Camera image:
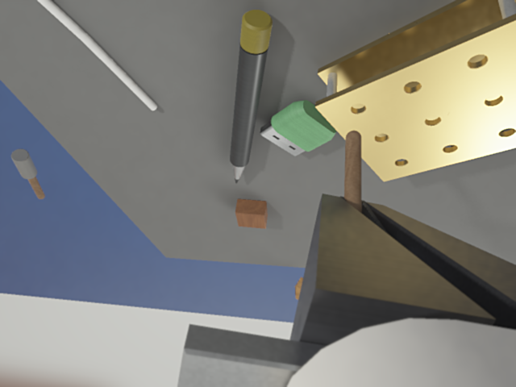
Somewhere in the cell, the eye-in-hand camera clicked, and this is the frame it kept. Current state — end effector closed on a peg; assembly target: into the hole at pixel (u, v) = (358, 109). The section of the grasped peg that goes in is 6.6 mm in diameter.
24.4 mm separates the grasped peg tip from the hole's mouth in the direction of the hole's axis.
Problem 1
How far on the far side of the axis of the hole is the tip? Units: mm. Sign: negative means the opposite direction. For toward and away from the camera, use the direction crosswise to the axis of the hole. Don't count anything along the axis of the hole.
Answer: -13.0
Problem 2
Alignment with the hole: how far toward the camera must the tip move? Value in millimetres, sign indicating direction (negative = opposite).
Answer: -13.0
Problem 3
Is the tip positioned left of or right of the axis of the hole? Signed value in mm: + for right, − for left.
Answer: -1.9
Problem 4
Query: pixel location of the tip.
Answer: [353, 132]
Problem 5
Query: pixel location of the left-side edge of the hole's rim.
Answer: [350, 109]
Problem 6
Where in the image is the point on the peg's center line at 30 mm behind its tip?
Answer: [352, 193]
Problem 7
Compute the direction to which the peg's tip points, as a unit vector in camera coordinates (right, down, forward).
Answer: [0.13, -0.87, 0.47]
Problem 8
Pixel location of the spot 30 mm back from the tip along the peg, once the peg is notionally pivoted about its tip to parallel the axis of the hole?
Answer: [352, 193]
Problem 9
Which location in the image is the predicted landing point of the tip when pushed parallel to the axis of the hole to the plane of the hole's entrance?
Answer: [354, 89]
